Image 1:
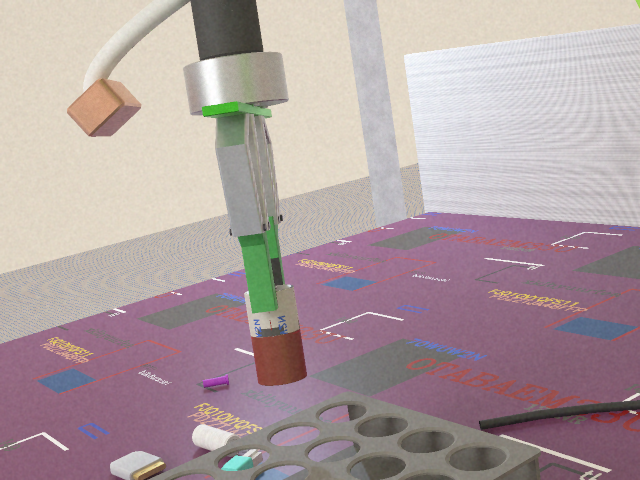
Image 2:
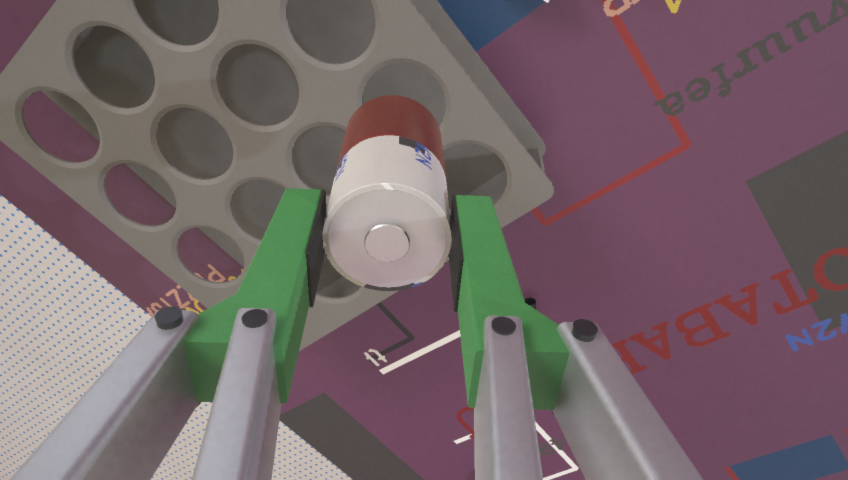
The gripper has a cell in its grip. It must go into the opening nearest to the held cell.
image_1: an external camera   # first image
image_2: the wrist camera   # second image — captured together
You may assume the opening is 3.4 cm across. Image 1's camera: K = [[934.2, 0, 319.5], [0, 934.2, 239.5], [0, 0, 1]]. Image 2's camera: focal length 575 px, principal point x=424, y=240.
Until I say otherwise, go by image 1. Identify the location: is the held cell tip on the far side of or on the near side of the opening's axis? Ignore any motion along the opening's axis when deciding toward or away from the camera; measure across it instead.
Far side
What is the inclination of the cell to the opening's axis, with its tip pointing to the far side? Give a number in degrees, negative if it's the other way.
-6
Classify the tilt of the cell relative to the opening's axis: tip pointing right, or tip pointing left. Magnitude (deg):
Left, 1 deg
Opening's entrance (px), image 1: x=294, y=433
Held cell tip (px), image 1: x=282, y=379
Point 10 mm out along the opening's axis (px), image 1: x=292, y=419
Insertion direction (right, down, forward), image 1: [0.15, 0.97, 0.20]
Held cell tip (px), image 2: x=393, y=141
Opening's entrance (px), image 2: x=403, y=106
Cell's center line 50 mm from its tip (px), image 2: x=388, y=218
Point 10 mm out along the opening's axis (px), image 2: x=400, y=115
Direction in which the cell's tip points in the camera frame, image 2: [-0.02, -0.56, 0.83]
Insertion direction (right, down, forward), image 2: [0.09, -0.55, 0.83]
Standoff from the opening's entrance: 39 mm
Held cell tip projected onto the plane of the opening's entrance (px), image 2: x=406, y=101
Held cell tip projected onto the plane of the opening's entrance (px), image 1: x=292, y=433
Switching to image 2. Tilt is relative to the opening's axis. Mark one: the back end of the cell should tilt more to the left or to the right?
left
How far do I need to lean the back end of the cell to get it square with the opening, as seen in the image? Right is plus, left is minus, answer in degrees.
-6°
